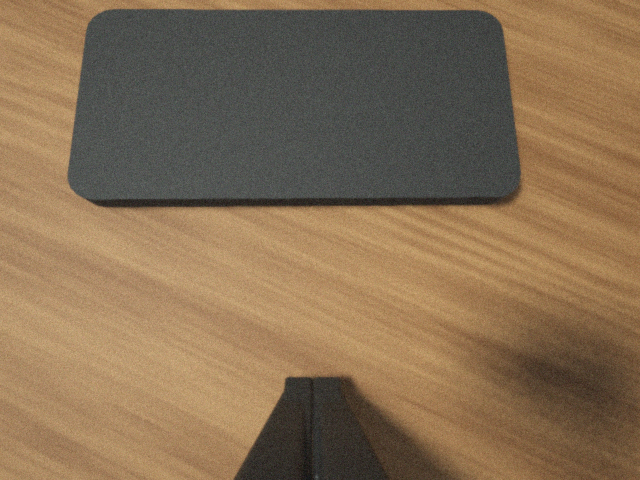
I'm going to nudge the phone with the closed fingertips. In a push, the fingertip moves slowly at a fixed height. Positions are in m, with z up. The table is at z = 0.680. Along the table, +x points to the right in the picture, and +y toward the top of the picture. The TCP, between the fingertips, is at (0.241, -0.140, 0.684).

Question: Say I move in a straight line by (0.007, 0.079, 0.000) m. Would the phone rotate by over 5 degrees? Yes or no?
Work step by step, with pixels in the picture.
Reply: The push goes from (313, 389) to (334, 134).
In the picture, it goes mostly up.
The center of mass is at (297, 105).
The push's line passes right of the center of mass.
Pushing up, right of the center of mass, turns it counterclockwise.
Answer: Yes

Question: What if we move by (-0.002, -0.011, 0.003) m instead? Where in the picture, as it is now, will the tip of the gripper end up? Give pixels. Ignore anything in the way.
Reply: (307, 434)

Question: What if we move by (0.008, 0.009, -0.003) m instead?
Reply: (338, 354)
